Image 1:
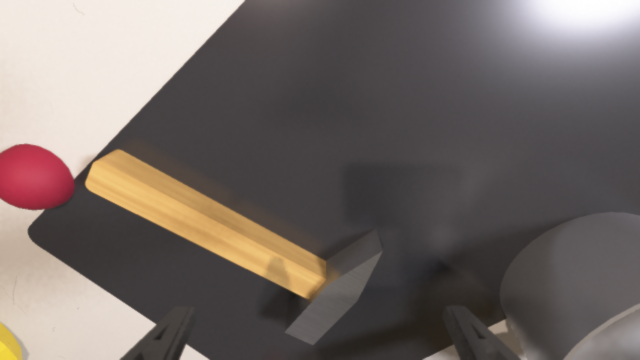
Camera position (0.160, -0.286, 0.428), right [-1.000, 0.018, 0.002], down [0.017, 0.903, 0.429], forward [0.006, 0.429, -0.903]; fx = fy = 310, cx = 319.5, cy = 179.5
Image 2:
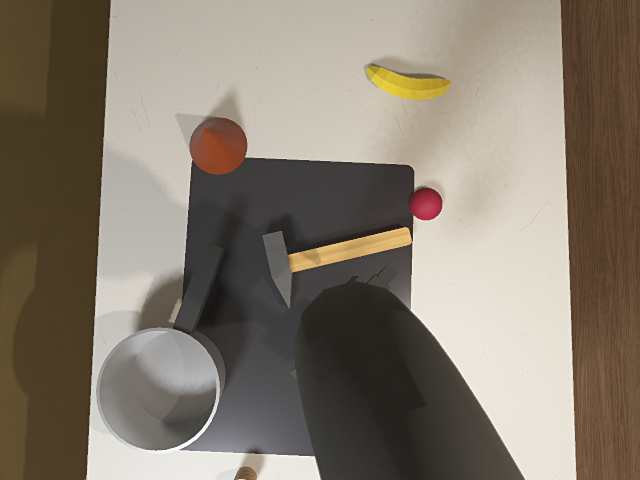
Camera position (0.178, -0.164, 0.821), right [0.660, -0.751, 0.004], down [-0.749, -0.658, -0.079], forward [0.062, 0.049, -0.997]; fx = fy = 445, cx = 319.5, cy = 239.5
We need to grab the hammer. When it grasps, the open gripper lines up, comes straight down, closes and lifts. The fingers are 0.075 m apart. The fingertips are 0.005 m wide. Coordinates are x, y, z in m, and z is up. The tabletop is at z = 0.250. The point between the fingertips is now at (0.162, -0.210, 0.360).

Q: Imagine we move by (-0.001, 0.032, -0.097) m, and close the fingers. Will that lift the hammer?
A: No

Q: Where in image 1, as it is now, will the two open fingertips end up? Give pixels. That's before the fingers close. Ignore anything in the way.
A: (263, 222) and (382, 222)

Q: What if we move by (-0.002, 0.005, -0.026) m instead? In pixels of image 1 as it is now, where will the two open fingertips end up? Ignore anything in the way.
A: (227, 267) and (421, 266)

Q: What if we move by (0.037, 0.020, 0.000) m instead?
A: (98, 357) and (323, 356)
